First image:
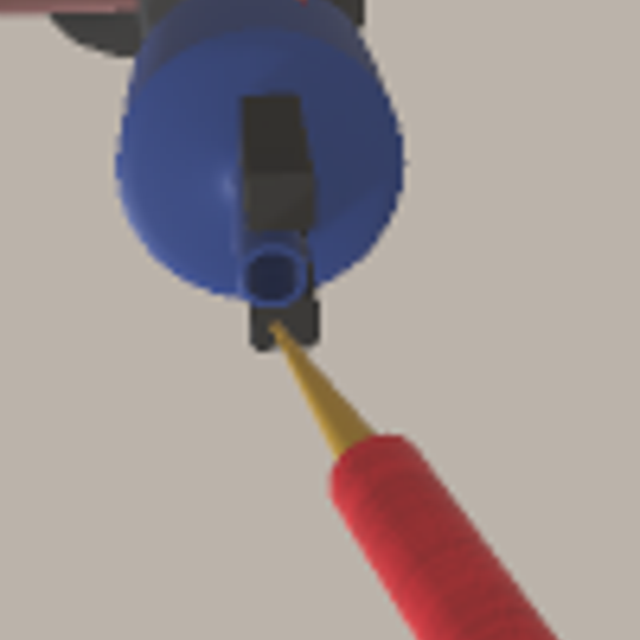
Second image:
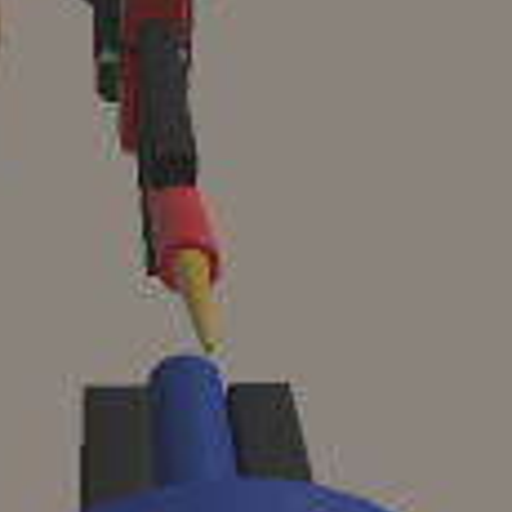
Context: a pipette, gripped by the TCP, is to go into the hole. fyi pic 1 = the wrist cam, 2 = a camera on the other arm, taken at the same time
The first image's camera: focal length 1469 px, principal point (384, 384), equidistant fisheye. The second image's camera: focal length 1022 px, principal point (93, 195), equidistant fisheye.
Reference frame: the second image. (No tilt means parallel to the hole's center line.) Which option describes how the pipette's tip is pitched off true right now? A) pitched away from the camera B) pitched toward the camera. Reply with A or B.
B
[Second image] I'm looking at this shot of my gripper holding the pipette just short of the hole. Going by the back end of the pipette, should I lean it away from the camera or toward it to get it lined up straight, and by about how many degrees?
Toward the camera, 14°
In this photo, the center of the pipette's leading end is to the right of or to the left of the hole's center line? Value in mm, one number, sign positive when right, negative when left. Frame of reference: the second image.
4.7
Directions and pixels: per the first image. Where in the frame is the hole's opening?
(272, 277)
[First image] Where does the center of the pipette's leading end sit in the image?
(275, 326)
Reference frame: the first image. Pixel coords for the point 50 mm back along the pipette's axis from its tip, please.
(382, 486)
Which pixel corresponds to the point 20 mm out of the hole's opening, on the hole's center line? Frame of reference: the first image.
(278, 329)
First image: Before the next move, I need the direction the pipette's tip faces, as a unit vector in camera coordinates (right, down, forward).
[-0.35, -0.46, 0.81]
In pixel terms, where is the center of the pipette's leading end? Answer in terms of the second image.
(208, 349)
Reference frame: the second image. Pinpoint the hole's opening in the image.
(184, 382)
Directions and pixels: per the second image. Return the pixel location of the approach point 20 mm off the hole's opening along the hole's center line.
(175, 313)
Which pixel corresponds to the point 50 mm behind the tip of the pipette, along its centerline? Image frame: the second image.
(188, 261)
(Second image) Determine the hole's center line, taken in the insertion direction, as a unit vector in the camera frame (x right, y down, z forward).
[0.00, 0.46, -0.89]
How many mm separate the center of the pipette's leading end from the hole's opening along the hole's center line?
8.8 mm
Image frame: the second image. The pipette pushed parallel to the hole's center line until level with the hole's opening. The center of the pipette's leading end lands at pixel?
(213, 381)
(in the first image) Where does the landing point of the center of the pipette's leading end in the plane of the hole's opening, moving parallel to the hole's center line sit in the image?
(272, 303)
